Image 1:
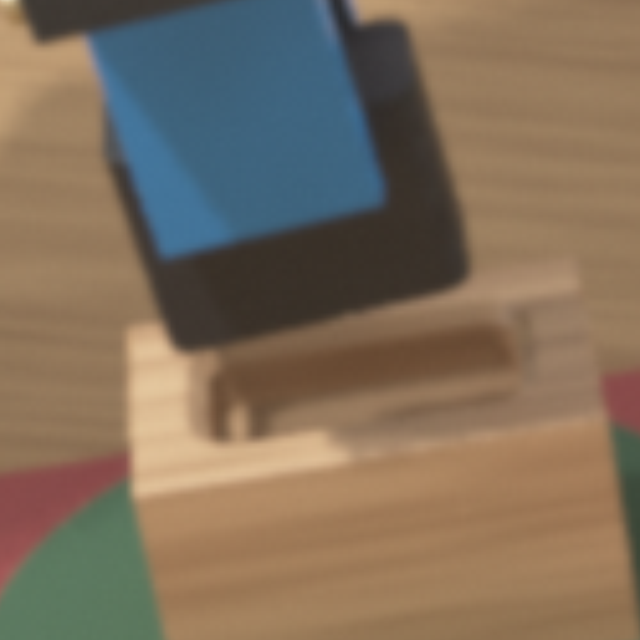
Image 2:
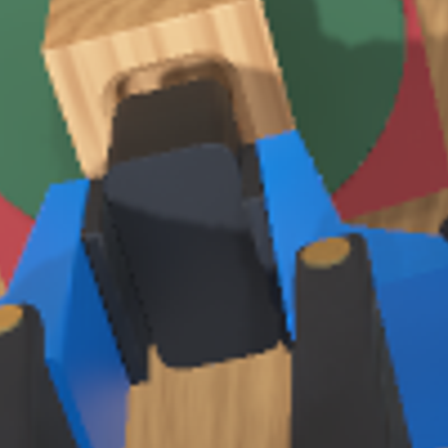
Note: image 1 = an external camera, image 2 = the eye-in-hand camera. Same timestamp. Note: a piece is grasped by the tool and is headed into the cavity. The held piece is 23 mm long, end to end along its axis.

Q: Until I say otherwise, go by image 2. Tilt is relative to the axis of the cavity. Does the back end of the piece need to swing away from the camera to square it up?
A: Yes
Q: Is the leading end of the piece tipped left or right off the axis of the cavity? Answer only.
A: Right
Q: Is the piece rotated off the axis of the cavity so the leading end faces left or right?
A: Right
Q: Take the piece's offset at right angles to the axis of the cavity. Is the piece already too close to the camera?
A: Yes
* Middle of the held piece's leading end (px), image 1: [318, 282]
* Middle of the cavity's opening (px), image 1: [360, 370]
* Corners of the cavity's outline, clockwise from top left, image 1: [202, 352], [510, 302], [523, 388], [207, 440]
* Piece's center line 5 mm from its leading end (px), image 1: [305, 241]
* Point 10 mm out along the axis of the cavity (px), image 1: [345, 287]
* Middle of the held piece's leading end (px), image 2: [193, 184]
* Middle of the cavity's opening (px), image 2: [192, 162]
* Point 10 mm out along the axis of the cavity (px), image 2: [196, 195]
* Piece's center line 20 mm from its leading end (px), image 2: [195, 250]
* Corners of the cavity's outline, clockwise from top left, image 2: [107, 85], [221, 56], [272, 232], [165, 258]
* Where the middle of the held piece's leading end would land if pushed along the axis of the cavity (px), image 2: [189, 148]
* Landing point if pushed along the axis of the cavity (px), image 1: [336, 373]
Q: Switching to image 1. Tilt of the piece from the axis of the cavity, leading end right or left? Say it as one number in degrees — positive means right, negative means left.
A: 6
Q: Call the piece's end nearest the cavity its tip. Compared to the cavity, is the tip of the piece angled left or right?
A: Right.
